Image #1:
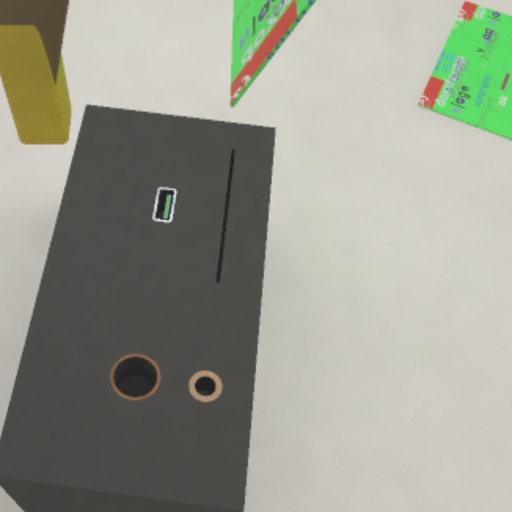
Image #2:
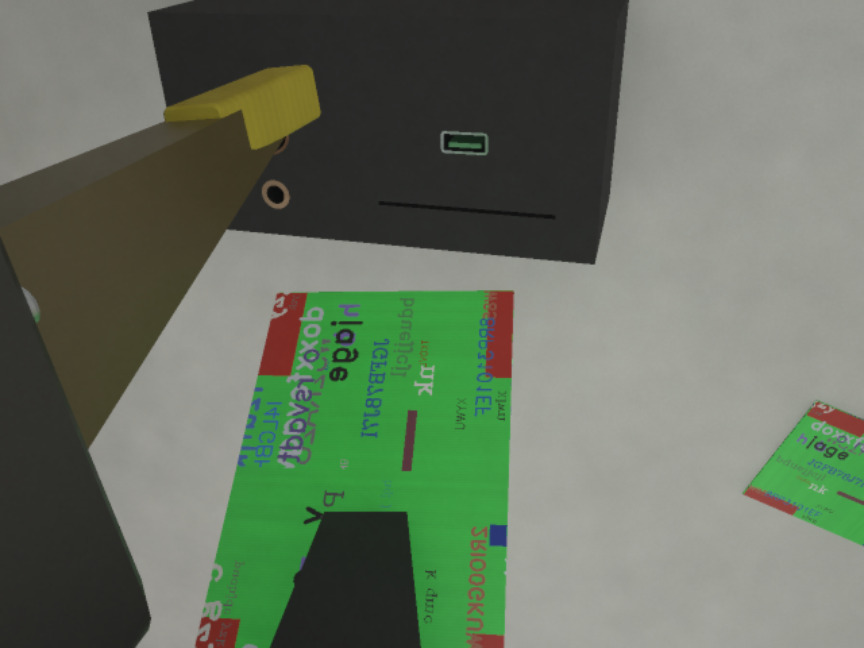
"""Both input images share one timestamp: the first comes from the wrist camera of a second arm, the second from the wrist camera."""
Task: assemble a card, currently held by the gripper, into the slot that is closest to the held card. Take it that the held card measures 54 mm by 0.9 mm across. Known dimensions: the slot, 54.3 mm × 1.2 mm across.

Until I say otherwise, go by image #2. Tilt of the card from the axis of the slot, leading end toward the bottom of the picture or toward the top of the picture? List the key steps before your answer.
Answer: Leading end at (393, 291)
50 mm back along its center line: (364, 508)
If it were straight, that would be at (300, 426)
The difference has a component of 96.0 px toward the bottom of the picture
At about 4.26 px/mm, that's 96.0 / 4.26 = 22.5 mm
Its back end leans asin(22.5 / 50) = 27° that way, so its leading end points toward the top of the picture
Final answer: up

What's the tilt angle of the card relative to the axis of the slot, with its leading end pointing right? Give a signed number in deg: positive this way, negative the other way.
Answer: -9

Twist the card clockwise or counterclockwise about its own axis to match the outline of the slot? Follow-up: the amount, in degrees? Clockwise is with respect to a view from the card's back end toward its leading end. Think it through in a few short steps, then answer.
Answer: Across its leading end, its midline runs from (283, 292) to (507, 290)
Matched to the slot, that would run from (283, 291) to (507, 292)
So it's rolled about 1° counterclockwise
Final answer: clockwise, 1 degree

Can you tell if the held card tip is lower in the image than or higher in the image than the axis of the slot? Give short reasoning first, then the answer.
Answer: Leading end at (393, 291), slot at (464, 209)
Gap along the axis ≈ 64.7 mm
Pushed straight in, it lands at (461, 191)
Its miss has a component of 17.7 px toward the top of the picture
Scale that way ≈ 3.18 px/mm
Offset = 17.7 / 3.18 = 5.6 mm
Final answer: higher
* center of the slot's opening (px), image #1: (226, 212)
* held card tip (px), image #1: (233, 35)
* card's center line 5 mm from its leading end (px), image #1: (246, 17)
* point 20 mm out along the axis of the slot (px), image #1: (233, 169)
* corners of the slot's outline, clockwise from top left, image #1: (231, 151), (235, 151), (220, 280), (216, 279)
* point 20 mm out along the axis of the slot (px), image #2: (447, 236)
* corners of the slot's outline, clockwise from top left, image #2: (381, 201), (552, 215), (551, 218), (382, 205)
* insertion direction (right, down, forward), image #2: [0.27, -0.49, 0.83]
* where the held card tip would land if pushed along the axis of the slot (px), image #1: (208, 212)

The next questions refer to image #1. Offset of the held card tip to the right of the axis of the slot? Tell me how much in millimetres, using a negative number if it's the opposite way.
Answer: -5.6

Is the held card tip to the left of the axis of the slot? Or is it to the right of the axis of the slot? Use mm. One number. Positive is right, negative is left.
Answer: -5.6
